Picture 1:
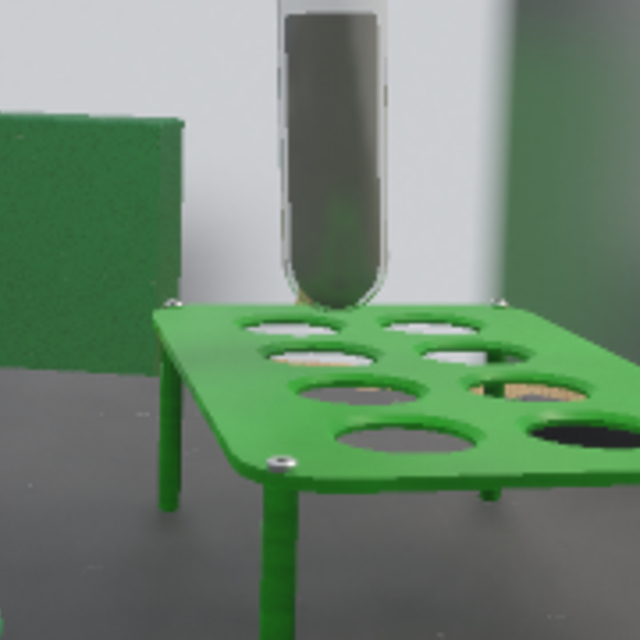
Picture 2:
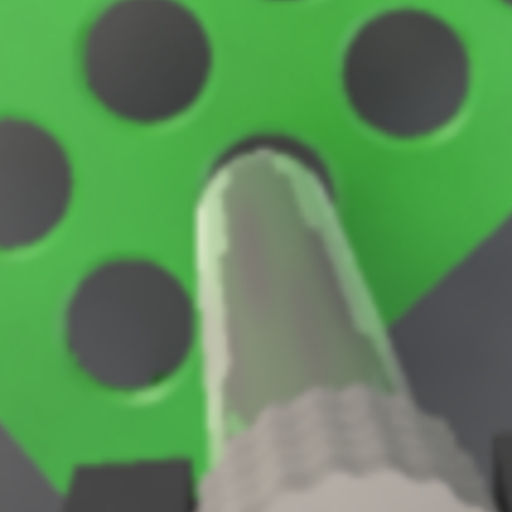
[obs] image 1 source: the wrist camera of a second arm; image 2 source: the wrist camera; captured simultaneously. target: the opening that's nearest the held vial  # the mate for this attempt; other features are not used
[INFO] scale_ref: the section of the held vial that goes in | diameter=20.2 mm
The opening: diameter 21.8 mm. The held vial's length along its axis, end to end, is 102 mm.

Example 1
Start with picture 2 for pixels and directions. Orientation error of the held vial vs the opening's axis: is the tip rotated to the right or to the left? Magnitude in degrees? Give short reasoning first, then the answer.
Tip at (259, 203)
50 mm back along its center line: (291, 339)
If it were straight, that would be at (244, 341)
The difference has a component of 47.4 px to the right
At about 8.71 px/mm, that's 47.4 / 8.71 = 5.4 mm
Its rear end leans asin(5.4 / 50) = 6° that way, so its tip points to the left
Answer: Left, 6 degrees
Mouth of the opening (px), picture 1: (321, 353)
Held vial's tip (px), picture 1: (336, 310)
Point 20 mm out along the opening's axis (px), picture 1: (325, 249)
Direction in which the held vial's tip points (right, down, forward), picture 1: [0.02, 0.98, 0.20]
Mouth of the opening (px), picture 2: (269, 200)
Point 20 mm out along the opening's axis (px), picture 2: (265, 243)
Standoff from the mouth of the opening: 8.2 mm
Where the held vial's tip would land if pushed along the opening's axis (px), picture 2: (261, 187)
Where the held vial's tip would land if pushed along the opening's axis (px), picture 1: (334, 353)
